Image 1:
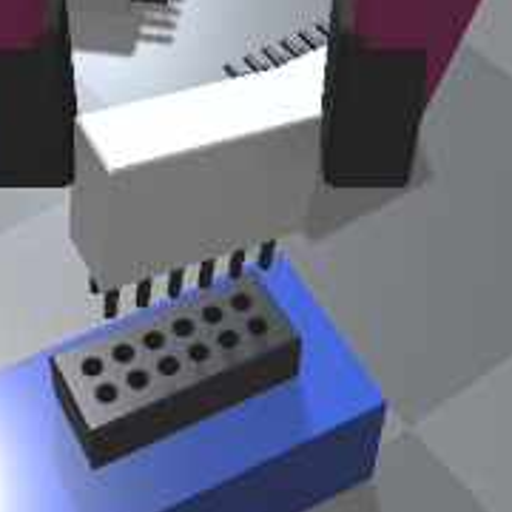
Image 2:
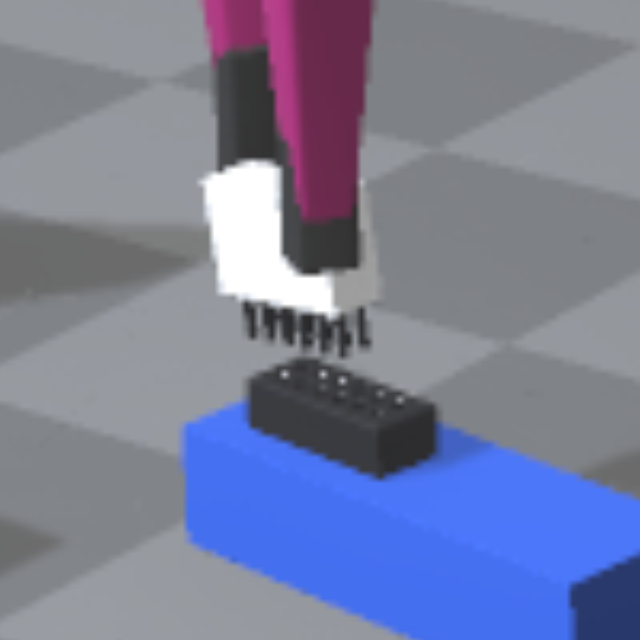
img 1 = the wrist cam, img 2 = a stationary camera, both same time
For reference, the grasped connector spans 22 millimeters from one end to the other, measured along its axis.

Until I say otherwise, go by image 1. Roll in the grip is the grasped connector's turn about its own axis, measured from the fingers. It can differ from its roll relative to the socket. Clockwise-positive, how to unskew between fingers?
+27°
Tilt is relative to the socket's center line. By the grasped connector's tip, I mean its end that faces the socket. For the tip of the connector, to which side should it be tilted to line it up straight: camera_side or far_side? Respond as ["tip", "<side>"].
["tip", "far_side"]
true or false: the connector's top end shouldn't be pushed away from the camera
true
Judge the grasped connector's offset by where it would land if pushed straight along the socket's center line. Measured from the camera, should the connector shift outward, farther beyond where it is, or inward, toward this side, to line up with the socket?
Inward
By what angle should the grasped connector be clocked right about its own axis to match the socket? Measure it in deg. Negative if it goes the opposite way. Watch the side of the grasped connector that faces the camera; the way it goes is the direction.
1
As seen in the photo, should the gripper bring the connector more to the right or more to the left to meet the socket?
It should bring it more to the left.
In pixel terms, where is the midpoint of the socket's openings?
(176, 346)
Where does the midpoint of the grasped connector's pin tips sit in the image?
(181, 276)
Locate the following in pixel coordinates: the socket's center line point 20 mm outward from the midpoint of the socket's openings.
(173, 223)
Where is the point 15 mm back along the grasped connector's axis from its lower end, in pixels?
(196, 169)
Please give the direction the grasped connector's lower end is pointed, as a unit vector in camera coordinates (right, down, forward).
[-0.10, 0.76, 0.64]
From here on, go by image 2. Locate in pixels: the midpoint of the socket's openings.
(340, 390)
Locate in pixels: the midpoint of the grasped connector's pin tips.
(308, 342)
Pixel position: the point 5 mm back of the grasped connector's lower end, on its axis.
(303, 305)
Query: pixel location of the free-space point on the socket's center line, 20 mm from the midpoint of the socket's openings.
(334, 244)
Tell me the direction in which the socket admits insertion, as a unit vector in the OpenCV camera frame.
[0.06, 0.93, 0.36]
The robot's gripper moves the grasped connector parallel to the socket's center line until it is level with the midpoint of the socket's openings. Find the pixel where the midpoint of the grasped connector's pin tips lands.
(311, 392)
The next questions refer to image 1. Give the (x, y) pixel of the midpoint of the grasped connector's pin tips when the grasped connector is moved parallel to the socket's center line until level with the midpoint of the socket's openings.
(182, 316)
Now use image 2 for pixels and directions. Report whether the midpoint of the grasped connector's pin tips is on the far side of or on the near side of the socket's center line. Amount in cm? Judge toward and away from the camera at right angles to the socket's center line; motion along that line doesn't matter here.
0.04 cm to the near side
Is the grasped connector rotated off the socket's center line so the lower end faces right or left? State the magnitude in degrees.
6° right
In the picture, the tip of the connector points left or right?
right
